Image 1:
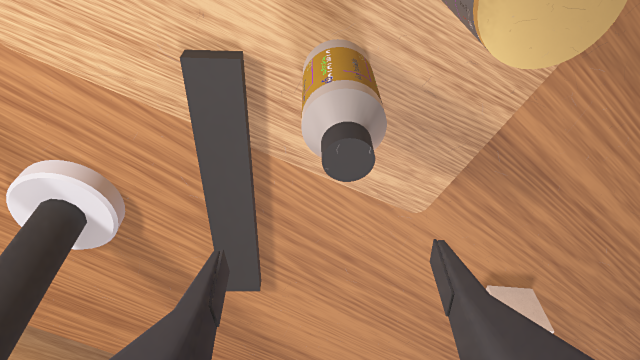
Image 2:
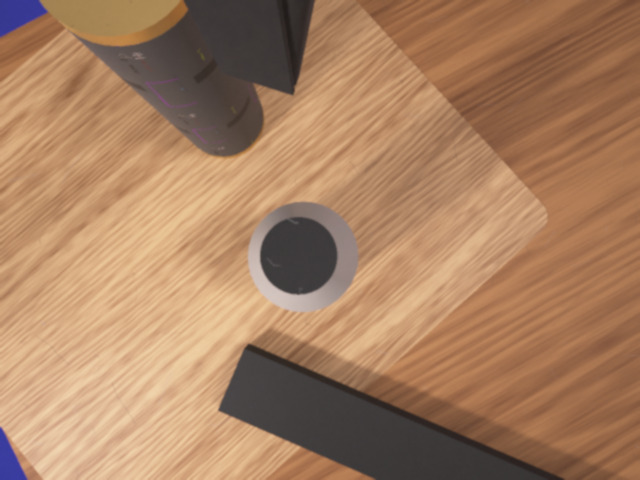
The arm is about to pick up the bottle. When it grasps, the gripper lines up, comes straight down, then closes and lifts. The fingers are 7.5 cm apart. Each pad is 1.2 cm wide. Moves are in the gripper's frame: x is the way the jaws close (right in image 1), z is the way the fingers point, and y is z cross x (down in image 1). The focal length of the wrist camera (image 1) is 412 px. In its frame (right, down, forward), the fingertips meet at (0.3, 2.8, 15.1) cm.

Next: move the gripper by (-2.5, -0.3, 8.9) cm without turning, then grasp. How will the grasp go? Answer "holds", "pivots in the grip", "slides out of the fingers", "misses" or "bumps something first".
bumps something first

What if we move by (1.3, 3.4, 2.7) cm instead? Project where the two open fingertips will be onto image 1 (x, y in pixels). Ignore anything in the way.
(277, 263) and (436, 255)

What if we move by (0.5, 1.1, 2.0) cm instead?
(251, 240) and (430, 231)
